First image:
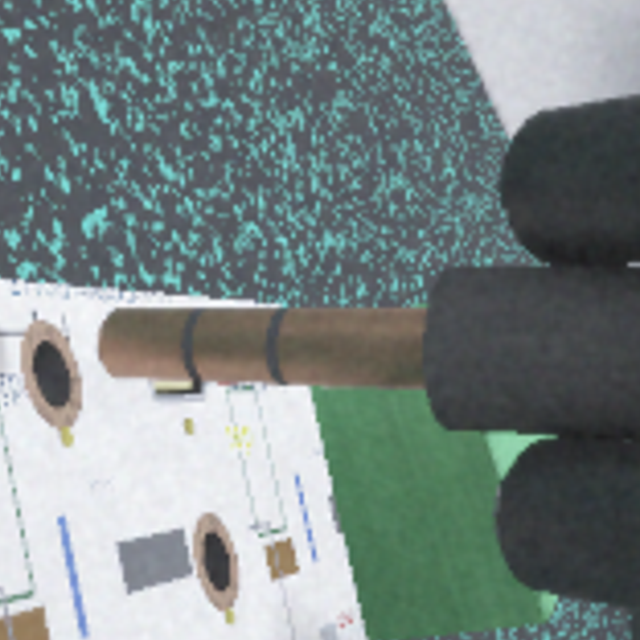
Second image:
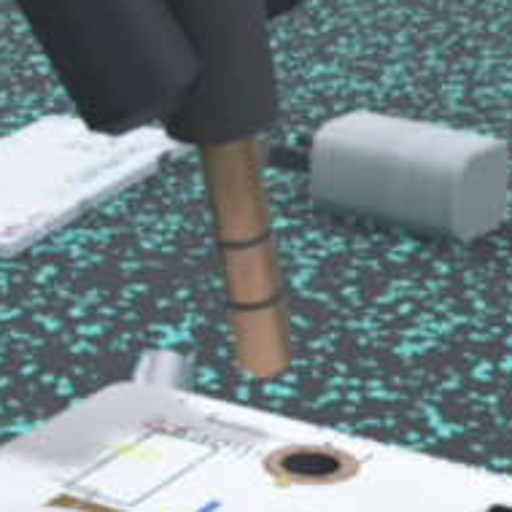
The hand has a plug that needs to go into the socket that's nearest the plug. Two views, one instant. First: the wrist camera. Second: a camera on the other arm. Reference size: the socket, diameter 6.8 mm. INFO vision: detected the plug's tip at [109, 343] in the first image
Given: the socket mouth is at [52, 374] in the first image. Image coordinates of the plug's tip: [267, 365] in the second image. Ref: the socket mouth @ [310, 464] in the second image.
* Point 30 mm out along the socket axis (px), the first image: [351, 296]
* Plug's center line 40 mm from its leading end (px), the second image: [205, 25]
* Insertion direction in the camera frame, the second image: [-0.01, 0.90, 0.43]
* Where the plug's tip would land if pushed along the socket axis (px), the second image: [264, 449]
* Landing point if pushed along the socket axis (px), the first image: [16, 368]

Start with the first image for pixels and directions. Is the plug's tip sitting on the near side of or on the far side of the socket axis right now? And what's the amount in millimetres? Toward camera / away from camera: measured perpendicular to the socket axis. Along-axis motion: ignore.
Near side, 6.2 mm

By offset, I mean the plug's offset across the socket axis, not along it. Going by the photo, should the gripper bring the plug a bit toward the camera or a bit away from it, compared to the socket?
A bit away from the camera, 6.2 mm.

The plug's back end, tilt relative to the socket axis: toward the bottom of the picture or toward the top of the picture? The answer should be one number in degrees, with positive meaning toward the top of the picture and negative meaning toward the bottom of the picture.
-14

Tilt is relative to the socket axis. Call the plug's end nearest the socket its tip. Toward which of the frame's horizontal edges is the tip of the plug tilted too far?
Toward the top edge

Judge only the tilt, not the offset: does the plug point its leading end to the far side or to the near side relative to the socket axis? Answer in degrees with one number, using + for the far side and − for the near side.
6

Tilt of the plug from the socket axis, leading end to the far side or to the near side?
Far side

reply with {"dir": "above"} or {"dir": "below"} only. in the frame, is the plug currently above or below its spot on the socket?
{"dir": "above"}

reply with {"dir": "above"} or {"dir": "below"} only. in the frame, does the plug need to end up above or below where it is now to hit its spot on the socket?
{"dir": "below"}

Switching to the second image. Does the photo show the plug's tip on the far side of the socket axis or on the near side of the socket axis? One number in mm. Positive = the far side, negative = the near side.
3.6
